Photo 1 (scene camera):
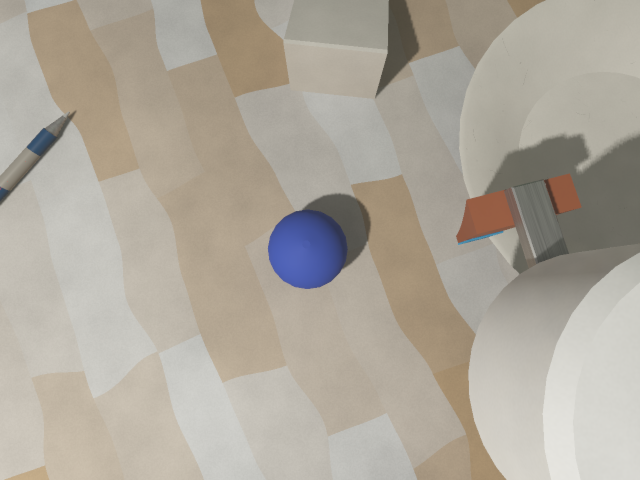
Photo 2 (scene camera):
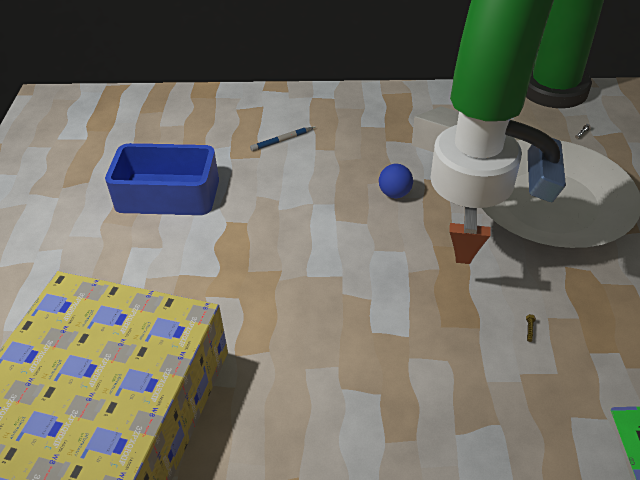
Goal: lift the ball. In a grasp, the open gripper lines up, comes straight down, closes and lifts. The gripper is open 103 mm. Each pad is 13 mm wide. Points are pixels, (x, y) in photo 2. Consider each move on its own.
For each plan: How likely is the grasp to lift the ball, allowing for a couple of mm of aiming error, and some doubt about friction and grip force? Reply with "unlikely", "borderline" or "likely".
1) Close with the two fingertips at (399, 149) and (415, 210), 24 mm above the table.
borderline
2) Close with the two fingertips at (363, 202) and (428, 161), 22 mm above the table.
likely
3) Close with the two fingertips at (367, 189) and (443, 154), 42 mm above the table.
unlikely
